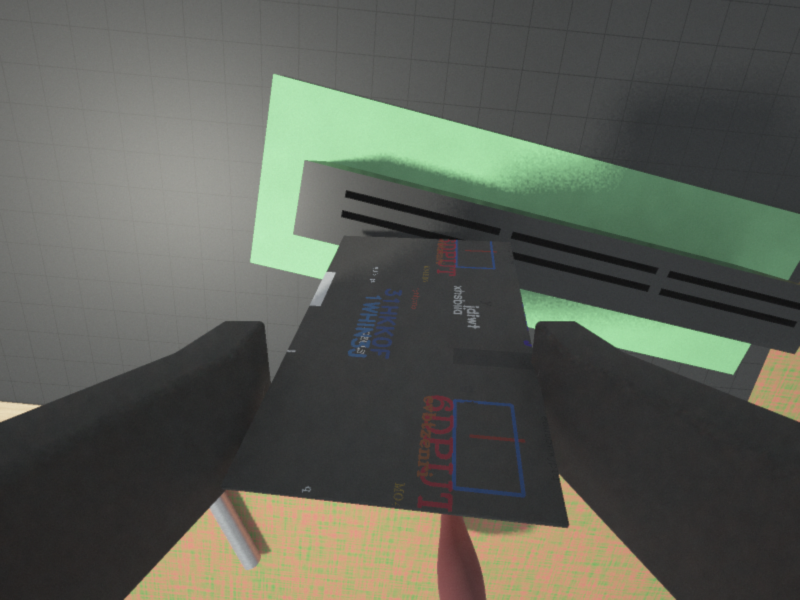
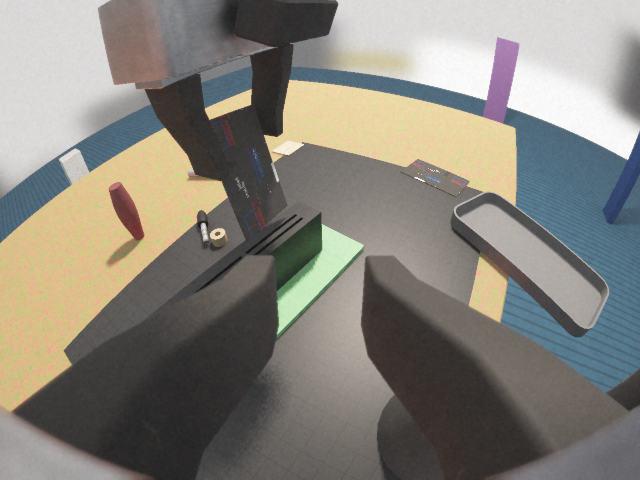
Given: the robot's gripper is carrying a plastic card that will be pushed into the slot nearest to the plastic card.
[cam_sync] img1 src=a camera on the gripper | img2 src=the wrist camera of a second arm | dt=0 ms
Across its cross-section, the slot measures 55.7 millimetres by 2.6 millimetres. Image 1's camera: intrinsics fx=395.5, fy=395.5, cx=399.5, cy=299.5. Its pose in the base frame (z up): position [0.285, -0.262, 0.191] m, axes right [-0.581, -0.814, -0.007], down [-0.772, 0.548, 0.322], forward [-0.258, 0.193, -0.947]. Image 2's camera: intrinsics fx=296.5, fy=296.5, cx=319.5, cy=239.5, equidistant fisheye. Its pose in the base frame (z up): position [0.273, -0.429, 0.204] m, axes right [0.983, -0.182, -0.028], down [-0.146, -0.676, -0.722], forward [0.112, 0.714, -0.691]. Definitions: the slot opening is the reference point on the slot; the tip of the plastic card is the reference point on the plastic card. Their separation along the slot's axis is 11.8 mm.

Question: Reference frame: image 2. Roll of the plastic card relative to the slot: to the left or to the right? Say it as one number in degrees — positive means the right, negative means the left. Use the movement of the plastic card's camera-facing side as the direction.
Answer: 14
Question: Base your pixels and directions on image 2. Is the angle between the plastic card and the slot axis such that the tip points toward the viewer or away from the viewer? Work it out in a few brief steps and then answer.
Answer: If it were straight, the plastic card would be seen about 51° from end-on
It's seen about 68° from end-on
Its back end leans 68 - 51 = 17° away from the viewer, so its tip points toward the viewer
Answer: toward
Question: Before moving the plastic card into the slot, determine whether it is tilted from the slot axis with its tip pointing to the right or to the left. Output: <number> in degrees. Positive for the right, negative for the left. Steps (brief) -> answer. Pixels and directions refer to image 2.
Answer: Tip at [268, 222]
50 mm back along its center line: [245, 160]
If it were straight, that would be at [258, 164]
The difference has a component of 12.6 px to the left
At about 1.48 px/mm, that's 12.6 / 1.48 = 8.5 mm
Its back end leans asin(8.5 / 50) = 10° that way, so its tip points to the right
Answer: 10
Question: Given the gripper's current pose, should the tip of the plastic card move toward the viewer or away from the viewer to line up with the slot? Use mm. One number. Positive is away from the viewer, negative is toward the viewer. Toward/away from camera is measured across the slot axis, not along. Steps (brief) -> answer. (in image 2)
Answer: Tip at [268, 222], slot at [272, 232]
Gap along the axis ≈ 11.8 mm
Pushed straight in, it lands at [270, 234]
Its miss has a component of 0.8 px toward the viewer
Scale that way ≈ 0.85 px/mm
Offset = 0.8 / 0.85 = 0.9 mm
Answer: 0.9
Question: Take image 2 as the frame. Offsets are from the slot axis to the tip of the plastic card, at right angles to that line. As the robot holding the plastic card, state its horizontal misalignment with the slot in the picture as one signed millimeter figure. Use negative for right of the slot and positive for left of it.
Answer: +1.4 mm
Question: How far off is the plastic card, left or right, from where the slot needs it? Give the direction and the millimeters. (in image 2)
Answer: 1.4 mm left
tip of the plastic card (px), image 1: [425, 239]
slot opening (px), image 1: [418, 232]
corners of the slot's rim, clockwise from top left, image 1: [342, 209], [495, 247], [492, 254], [340, 217]
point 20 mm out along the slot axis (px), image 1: [421, 242]
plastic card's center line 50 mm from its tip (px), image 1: [409, 345]
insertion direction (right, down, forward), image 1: [0.01, -0.32, 0.95]
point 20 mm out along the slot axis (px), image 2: [268, 212]
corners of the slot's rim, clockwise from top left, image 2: [245, 252], [295, 214], [297, 215], [247, 254]
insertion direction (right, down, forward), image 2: [0.03, 0.72, 0.69]
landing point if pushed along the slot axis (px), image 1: [423, 233]
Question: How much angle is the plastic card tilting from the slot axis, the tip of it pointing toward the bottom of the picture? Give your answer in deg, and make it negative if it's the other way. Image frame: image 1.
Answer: -18
